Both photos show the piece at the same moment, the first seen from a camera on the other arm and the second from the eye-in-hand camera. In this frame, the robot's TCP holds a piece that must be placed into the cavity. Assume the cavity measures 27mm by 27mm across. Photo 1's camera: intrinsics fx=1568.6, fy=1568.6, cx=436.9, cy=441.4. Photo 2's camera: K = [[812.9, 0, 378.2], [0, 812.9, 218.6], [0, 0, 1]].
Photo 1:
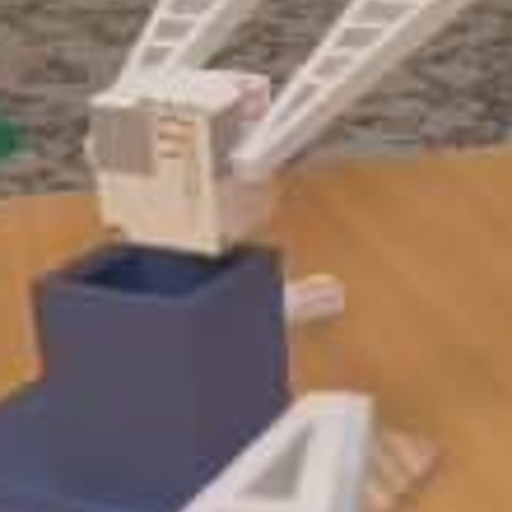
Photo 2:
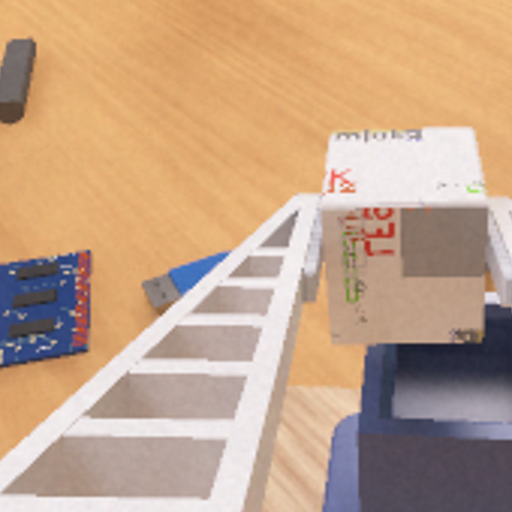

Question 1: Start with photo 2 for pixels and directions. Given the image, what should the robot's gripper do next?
Swing the piece's back end 3 deg nearer to the camera, pivoting on its leading end. Turn it 3 deg clockwise, as seen from its back end. Shift the piece 11.7 mm to the right and 2.7 mm nearer to the camera. Then push it straight in.
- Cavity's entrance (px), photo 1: [157, 265]
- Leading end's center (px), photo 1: [192, 224]
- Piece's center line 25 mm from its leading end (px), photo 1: [181, 104]
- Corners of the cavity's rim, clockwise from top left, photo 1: [66, 277], [139, 237], [246, 252], [177, 295]
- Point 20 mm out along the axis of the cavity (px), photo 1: [148, 172]
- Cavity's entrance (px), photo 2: [465, 357]
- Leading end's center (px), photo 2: [405, 298]
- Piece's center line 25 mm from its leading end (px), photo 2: [403, 180]
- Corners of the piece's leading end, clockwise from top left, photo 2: [342, 261], [466, 258], [478, 342], [335, 344]
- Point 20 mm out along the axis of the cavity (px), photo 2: [472, 274]
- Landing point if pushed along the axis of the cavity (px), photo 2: [404, 343]
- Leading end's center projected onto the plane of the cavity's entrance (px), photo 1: [197, 277]
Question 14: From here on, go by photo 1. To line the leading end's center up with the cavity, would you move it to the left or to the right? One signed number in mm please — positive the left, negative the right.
7.9
